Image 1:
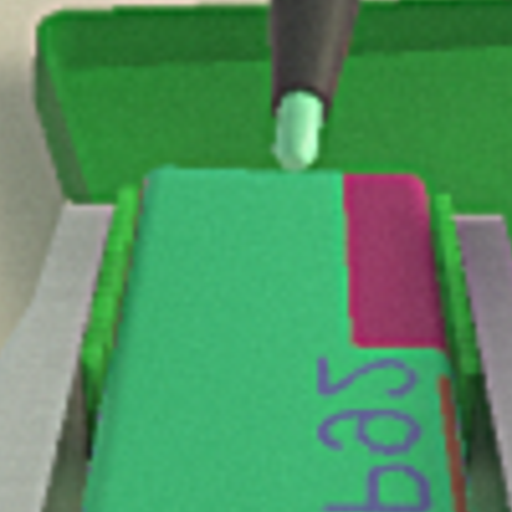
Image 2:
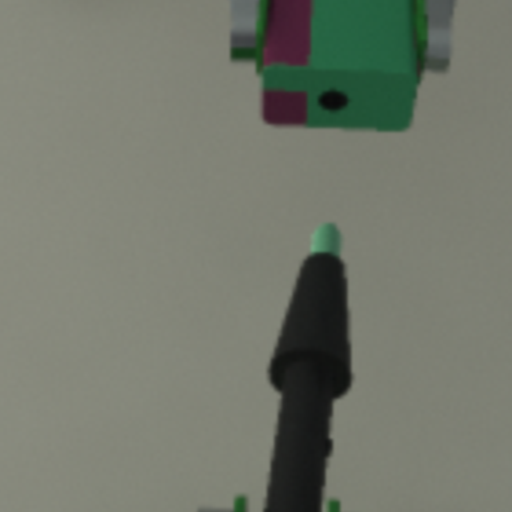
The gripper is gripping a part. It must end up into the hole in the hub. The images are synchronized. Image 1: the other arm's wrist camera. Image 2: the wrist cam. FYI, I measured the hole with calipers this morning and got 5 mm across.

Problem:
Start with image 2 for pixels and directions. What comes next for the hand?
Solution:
Swing the part's back end 4 degrees right and 13 degrees away from the camera, pivoting on its tip. Move the part 4.7 mm towards the camera. Then guide it straight in.
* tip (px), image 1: (293, 163)
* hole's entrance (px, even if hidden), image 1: (293, 241)
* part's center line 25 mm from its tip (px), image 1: (311, 21)
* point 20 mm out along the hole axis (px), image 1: (294, 135)
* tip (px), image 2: (328, 228)
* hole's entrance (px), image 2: (333, 100)
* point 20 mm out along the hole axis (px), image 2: (330, 198)
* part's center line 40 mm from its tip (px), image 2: (302, 437)
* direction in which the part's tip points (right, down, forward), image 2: [0.08, -0.65, 0.76]
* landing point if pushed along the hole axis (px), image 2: (331, 119)
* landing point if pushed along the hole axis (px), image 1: (291, 282)
